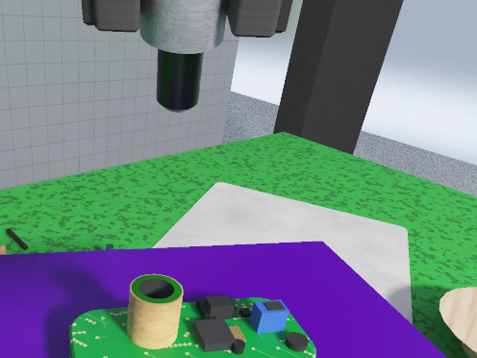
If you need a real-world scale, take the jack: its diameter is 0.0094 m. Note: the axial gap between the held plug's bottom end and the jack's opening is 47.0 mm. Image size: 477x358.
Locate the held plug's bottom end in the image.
(177, 104)

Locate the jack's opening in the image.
(156, 288)

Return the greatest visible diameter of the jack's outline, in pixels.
35 px

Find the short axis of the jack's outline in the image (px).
20 px

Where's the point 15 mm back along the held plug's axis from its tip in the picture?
(182, 27)

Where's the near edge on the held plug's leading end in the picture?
(176, 112)

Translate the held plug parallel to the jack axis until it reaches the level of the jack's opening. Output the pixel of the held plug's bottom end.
(157, 290)

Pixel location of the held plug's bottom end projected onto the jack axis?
(176, 103)

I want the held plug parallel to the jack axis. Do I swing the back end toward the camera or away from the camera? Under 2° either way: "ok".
away

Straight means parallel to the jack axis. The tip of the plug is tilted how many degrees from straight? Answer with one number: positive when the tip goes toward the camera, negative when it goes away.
-18.0°

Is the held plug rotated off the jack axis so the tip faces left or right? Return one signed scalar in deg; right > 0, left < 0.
2.0
